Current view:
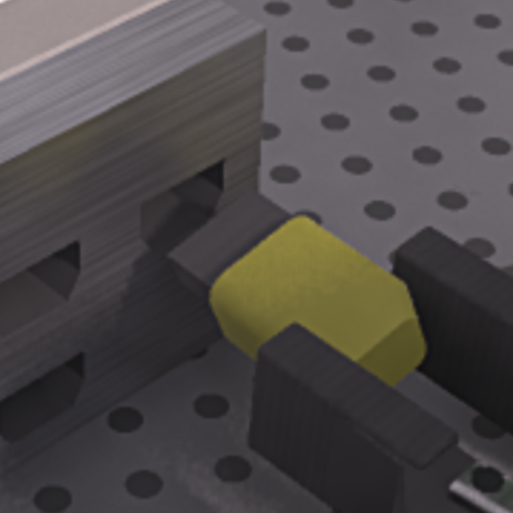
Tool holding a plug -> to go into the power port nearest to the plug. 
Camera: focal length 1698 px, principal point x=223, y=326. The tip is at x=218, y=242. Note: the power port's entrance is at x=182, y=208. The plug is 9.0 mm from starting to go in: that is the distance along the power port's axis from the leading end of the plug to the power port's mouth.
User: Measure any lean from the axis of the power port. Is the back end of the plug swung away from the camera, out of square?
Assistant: No
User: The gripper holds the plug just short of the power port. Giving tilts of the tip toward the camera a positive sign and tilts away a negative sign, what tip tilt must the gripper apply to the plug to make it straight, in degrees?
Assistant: +9.7°
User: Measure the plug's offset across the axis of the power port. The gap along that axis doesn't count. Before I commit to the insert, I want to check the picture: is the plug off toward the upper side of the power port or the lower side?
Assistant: It's off toward the lower side in the picture.
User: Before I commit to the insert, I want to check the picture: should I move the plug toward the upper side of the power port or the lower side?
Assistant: Move it toward the upper side in the picture.
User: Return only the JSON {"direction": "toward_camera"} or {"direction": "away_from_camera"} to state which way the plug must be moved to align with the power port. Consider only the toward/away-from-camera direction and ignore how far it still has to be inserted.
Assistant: {"direction": "toward_camera"}
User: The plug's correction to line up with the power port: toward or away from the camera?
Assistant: Toward
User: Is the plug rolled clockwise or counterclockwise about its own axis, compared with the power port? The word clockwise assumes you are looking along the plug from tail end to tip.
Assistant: Counterclockwise
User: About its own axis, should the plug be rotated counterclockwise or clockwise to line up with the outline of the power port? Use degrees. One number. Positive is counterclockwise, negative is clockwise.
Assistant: -17.1
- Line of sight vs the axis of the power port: 55.2°
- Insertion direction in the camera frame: [-0.69, -0.50, 0.52]
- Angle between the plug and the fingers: 13.7°
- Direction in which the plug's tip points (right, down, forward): [-0.59, -0.47, 0.66]
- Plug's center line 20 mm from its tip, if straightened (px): x=304, y=301
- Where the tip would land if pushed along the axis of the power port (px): x=182, y=217
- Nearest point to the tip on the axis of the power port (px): x=219, y=233
